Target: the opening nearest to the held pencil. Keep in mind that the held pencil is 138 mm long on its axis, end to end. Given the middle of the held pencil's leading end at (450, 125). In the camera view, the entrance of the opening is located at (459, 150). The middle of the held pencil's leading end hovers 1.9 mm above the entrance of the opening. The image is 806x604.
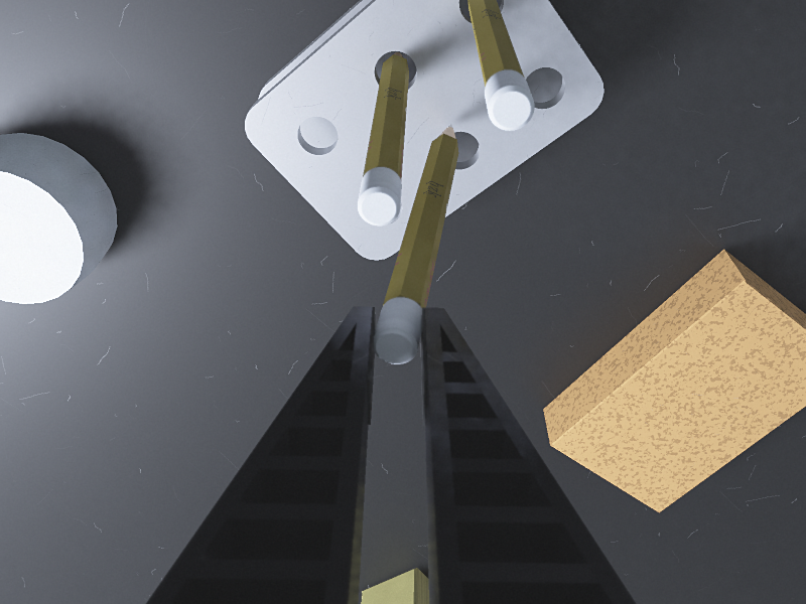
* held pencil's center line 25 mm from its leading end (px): (444, 151)
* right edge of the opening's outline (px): (480, 148)
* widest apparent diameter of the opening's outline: 40 px
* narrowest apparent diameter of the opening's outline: 38 px
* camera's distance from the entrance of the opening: 29.5 cm
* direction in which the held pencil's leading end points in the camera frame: [0.14, -0.53, 0.83]
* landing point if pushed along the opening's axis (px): (450, 123)
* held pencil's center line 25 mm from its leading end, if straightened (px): (452, 150)
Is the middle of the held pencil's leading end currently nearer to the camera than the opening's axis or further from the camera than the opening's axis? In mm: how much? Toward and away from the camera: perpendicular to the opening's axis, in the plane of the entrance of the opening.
11.0 mm nearer
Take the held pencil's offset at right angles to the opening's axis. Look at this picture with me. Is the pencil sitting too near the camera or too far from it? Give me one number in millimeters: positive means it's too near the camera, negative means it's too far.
+11.0 mm
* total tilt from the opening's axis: 7 deg
